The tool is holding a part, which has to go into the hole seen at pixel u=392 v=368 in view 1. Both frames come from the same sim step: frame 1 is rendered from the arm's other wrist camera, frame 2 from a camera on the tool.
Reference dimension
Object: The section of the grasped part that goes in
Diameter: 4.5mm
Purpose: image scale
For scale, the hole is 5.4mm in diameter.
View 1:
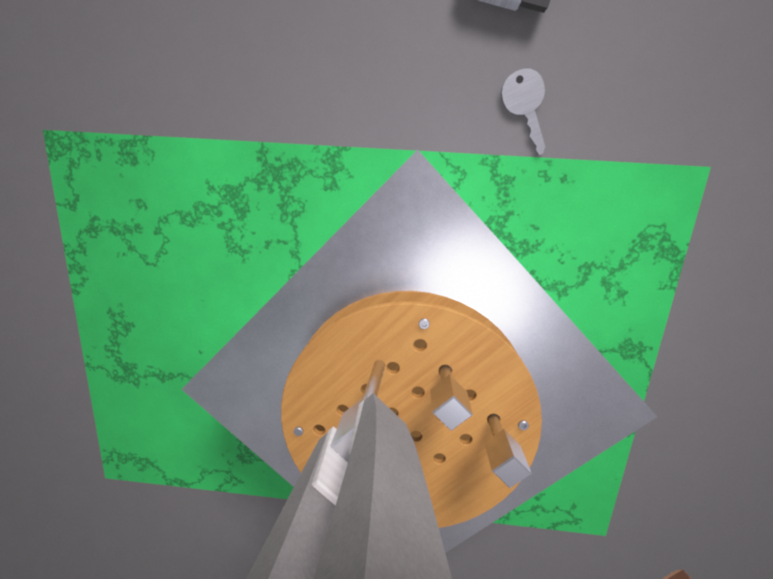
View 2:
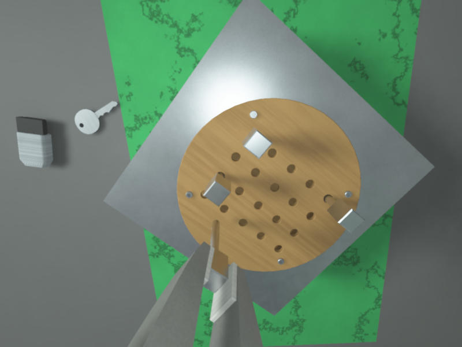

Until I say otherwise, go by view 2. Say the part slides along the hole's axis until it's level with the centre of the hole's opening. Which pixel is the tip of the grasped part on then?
(216, 216)
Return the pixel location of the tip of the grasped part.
(215, 223)
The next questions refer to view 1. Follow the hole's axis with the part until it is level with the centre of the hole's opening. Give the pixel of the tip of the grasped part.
(381, 355)
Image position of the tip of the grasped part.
(379, 365)
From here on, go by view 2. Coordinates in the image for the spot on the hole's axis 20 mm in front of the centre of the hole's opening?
(223, 224)
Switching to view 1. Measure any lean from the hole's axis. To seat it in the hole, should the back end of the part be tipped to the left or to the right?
right
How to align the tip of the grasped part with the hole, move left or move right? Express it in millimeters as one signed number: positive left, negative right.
-5.5
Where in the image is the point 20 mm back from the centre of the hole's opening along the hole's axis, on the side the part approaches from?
(389, 394)
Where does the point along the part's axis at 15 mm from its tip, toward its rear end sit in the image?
(373, 386)
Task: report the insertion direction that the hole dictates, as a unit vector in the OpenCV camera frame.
[0.08, -0.26, 0.96]
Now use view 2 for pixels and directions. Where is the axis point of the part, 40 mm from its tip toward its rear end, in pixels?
(213, 270)
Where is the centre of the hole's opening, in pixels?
(224, 209)
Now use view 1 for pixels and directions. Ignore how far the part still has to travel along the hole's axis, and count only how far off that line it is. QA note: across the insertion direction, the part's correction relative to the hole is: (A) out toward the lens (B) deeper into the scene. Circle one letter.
B
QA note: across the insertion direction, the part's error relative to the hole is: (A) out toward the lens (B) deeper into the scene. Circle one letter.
A
